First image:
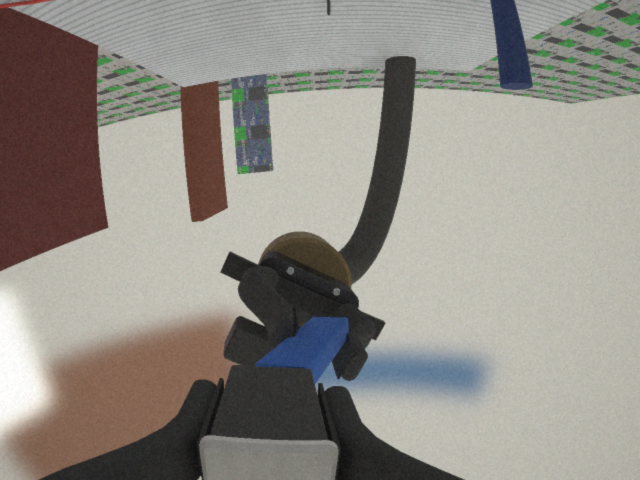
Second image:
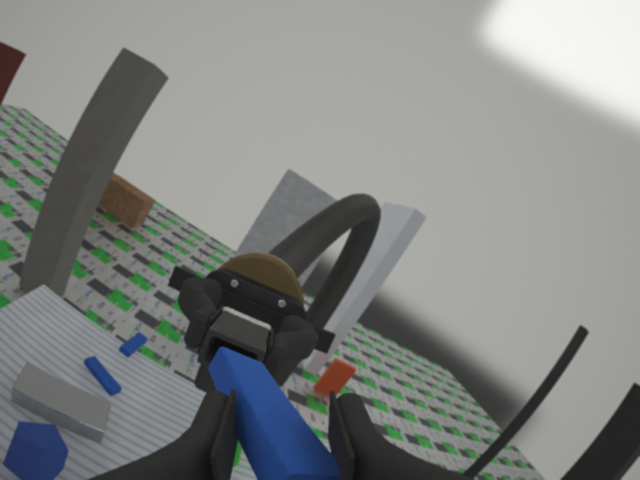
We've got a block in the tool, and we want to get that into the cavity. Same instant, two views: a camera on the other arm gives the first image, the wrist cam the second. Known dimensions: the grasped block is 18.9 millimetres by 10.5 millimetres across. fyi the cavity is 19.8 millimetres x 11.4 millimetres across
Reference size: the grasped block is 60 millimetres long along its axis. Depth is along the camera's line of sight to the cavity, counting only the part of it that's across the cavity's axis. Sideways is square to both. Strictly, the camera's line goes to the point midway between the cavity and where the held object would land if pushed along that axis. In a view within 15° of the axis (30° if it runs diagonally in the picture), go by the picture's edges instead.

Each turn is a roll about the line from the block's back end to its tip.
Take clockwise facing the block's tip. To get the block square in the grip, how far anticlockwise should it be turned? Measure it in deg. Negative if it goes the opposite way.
-33
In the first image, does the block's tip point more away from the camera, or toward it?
Toward
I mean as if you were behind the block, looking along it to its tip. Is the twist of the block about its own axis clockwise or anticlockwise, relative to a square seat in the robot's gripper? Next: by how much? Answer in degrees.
33° clockwise
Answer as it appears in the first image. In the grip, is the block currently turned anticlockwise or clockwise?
Anticlockwise
